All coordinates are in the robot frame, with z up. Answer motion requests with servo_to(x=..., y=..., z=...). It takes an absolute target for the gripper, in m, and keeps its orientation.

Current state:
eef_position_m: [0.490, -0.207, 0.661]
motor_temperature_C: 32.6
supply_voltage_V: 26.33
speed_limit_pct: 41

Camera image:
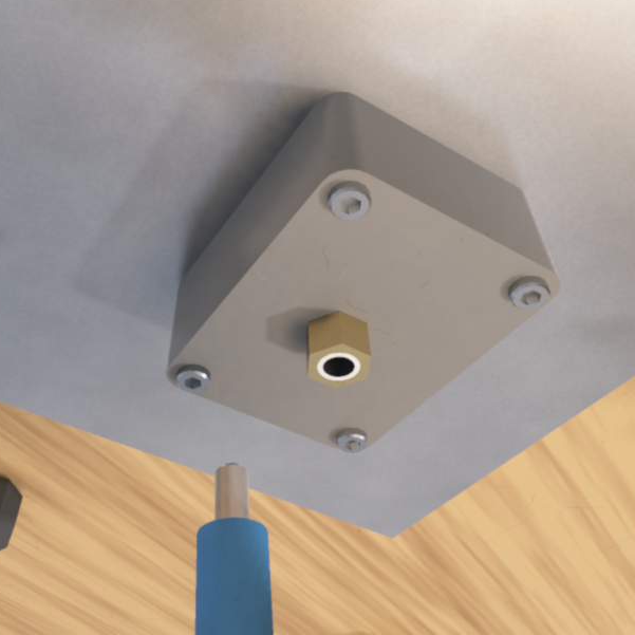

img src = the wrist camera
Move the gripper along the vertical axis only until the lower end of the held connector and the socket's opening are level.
servo_to(x=0.490, y=-0.207, z=0.641)
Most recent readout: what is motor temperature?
32.6 C
